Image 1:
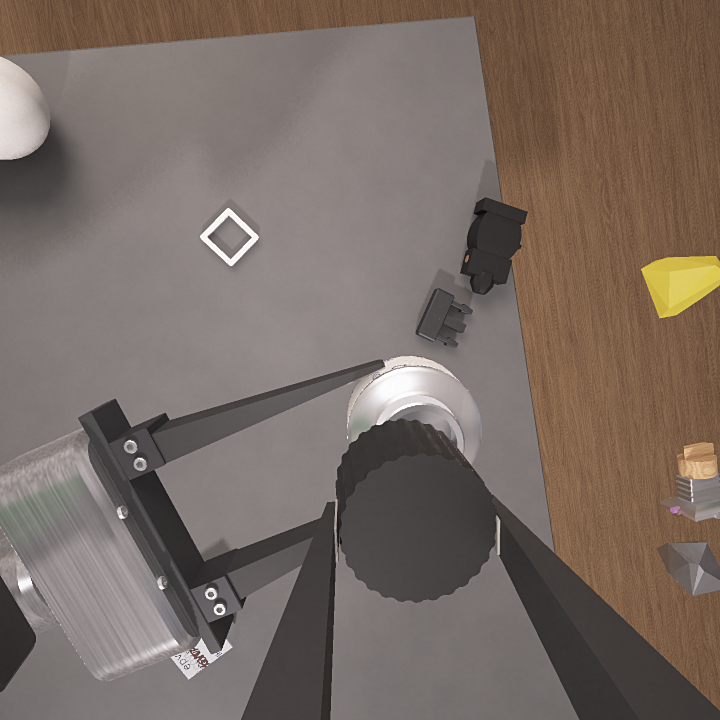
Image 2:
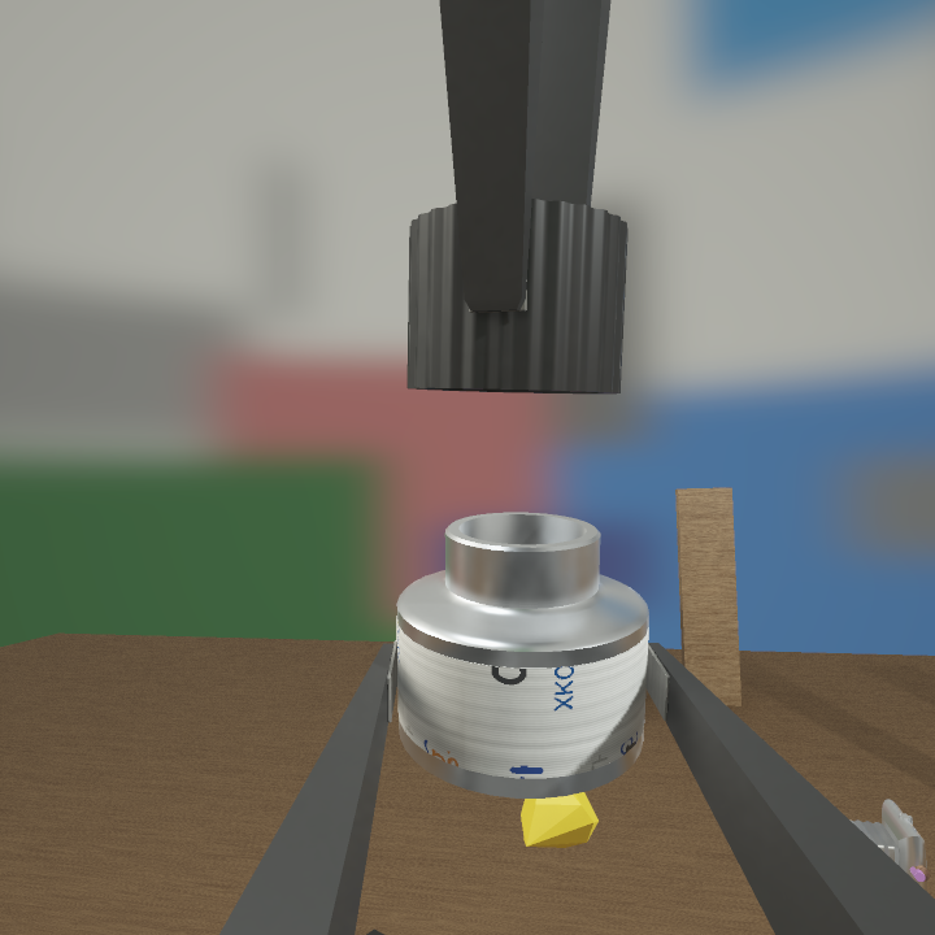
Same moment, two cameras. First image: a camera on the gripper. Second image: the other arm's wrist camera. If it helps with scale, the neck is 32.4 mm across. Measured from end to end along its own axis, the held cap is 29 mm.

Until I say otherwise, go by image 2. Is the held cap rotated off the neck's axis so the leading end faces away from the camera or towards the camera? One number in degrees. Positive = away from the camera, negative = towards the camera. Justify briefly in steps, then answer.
If it were straight, the held cap would be seen about 88° from end-on
It's seen about 91° from end-on
Its rear end leans 91 - 88 = 3° away from the camera, so its leading end points towards the camera
Answer: -3
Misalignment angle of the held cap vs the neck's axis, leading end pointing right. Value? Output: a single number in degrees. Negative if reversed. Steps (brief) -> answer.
Leading end at x=512, y=391
10 mm back along its center line: x=514, y=337
If it were straight, that would be at x=513, y=337
The difference has a component of 1.0 px right
At about 5.35 px/mm, that's 1.0 / 5.35 = 0.2 mm
Its rear end leans asin(0.2 / 10) = 1° that way, so its leading end points left
Answer: -1
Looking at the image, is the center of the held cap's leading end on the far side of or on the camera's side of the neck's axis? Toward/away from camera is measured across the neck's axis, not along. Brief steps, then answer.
Image 2: leading end at x=512, y=391, neck at x=522, y=528
Image 1: leading end at x=401, y=481, neck at x=420, y=446
Let g be the gap along the axis, d the offset away from image 2's camera, and s the offset to the right in image 2
s ≈ -2.3 mm
In image 2 it looks 25.7 mm out along the axis: 0.97 g + 0.23 d = 25.7
In image 1 it looks -9.6 mm across the axis (right is positive): 1.0 d - 0.08 s = -9.6
Solving: g = 28.8 mm, d = -9.8 mm
Answer: Camera's side
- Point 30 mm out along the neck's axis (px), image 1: x=434, y=480
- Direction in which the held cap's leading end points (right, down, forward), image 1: [-0.07, -0.17, 0.98]
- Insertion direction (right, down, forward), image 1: [-0.02, -0.17, 0.99]
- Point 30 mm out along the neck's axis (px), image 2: x=524, y=383
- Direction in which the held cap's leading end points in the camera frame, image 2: [-0.02, 0.99, 0.10]
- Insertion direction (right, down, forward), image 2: [0.00, 0.99, 0.15]
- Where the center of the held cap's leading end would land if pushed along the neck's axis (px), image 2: x=510, y=539
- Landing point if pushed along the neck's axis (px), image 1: x=392, y=449
